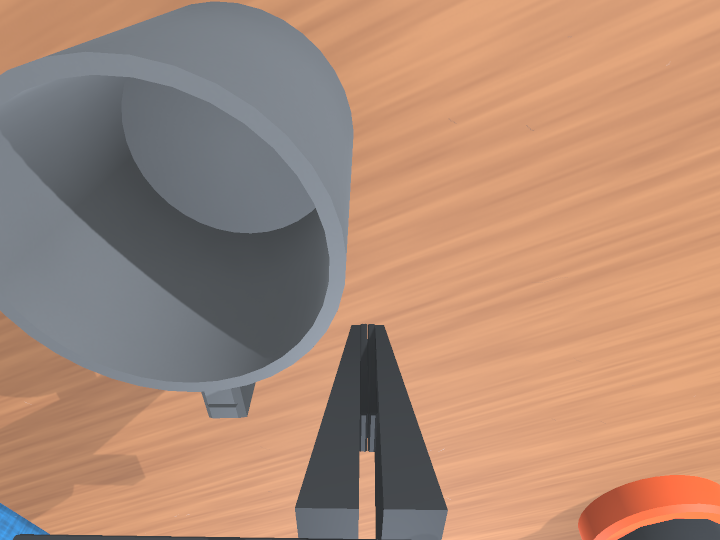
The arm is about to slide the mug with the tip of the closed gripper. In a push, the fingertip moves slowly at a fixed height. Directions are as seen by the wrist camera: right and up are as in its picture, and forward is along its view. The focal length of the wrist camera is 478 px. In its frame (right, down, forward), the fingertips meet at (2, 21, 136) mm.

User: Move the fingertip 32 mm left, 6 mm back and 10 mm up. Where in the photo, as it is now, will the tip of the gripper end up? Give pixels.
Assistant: (249, 310)

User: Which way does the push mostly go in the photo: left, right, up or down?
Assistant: left

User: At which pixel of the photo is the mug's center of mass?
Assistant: (215, 191)

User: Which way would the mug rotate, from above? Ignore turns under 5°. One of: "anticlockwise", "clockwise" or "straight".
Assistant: clockwise

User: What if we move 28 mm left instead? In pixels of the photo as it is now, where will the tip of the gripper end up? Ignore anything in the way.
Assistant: (269, 342)

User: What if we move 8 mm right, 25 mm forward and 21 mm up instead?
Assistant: (390, 268)

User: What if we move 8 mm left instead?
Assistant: (340, 342)

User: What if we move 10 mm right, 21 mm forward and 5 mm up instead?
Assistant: (395, 318)

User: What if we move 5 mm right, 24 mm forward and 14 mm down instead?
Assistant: (381, 374)

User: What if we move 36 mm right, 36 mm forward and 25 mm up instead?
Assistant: (464, 256)

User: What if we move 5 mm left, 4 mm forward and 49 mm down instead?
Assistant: (349, 505)

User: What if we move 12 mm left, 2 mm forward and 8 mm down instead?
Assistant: (324, 368)
